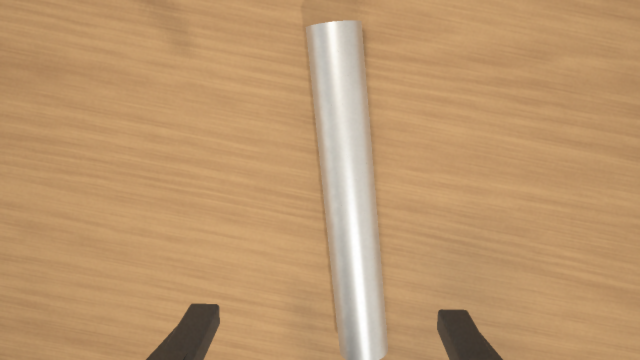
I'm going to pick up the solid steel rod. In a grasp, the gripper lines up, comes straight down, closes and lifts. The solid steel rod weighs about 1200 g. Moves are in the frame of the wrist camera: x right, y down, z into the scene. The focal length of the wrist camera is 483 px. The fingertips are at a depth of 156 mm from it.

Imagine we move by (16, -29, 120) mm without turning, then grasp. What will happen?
It slips out of the fingers as they lift.

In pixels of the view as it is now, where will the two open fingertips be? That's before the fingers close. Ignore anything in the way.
(291, 204) and (414, 207)

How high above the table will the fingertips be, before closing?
28 mm
